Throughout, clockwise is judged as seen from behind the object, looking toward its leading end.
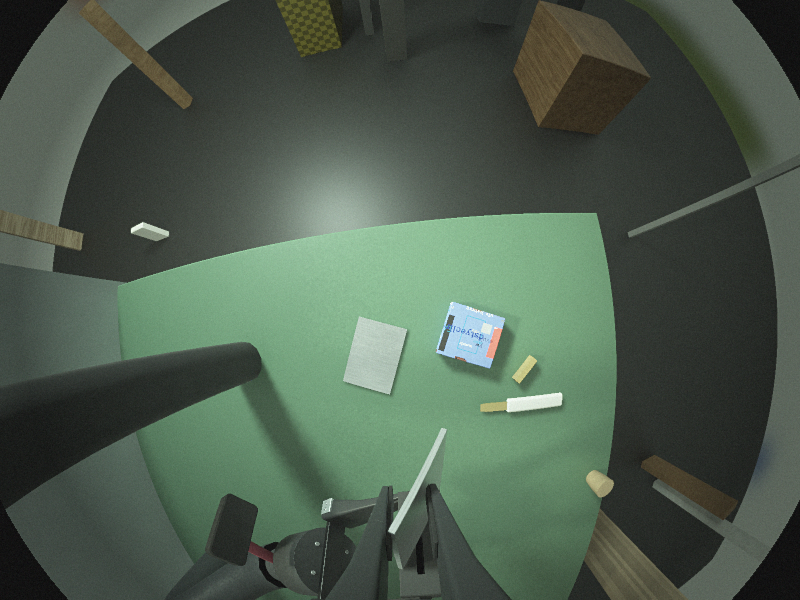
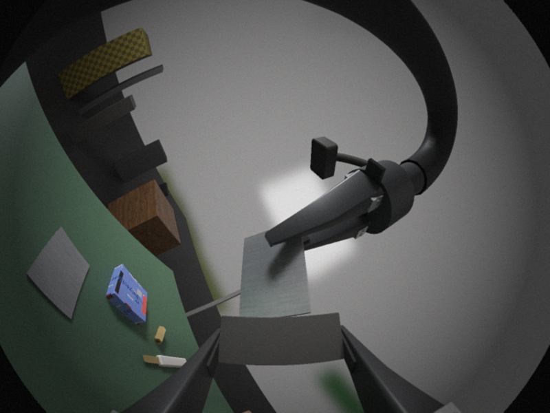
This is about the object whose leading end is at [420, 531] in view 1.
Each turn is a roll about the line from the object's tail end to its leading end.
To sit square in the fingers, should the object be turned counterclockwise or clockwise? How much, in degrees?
26° counterclockwise
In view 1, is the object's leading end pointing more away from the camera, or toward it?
away
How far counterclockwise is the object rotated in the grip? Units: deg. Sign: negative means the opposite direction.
-26
